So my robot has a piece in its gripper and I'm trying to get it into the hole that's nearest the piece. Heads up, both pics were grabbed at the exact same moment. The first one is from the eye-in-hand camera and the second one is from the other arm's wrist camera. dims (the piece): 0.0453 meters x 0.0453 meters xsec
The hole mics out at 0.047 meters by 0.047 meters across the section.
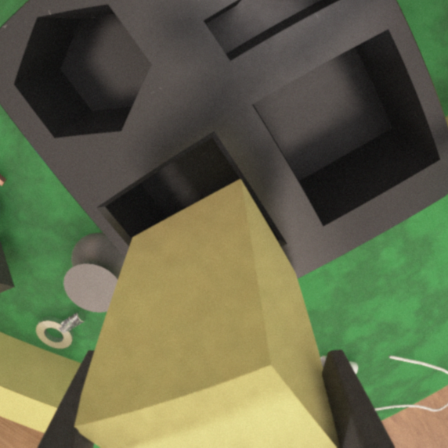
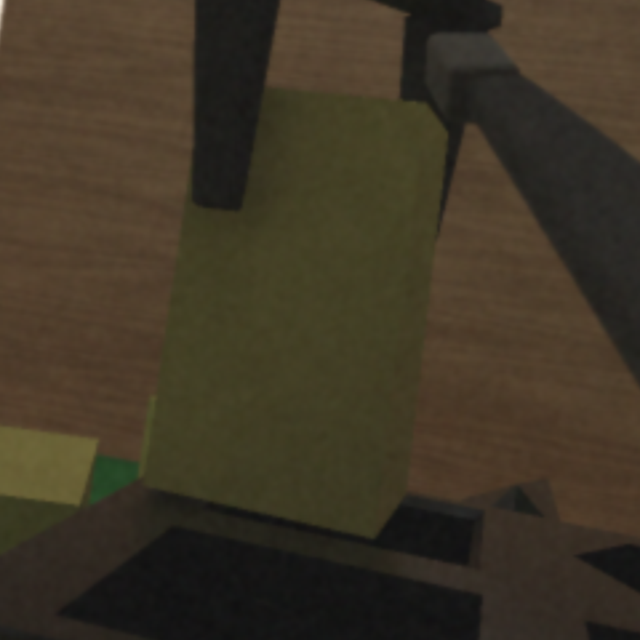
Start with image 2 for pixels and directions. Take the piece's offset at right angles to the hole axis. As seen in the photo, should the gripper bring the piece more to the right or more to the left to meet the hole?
It should bring it more to the right.

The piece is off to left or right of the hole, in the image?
Left

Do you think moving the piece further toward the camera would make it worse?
No
